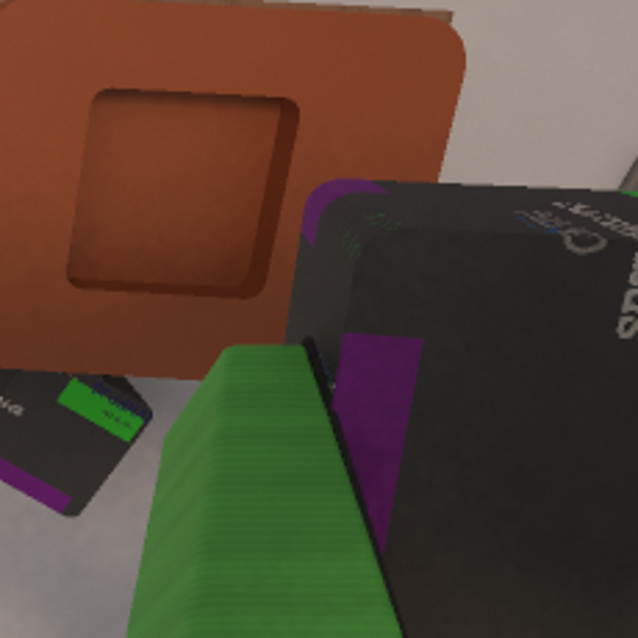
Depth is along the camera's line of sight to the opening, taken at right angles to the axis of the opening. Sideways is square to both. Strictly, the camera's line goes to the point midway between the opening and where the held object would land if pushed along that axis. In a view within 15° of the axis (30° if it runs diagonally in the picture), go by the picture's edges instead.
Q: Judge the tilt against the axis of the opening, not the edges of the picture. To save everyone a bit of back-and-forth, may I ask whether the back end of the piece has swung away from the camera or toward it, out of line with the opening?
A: Toward

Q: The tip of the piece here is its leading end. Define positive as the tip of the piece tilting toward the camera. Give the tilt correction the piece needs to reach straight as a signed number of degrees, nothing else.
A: 15.0

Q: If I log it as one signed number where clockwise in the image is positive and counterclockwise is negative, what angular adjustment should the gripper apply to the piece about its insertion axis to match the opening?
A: 2.9°

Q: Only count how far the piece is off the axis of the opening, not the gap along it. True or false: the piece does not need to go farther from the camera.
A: False
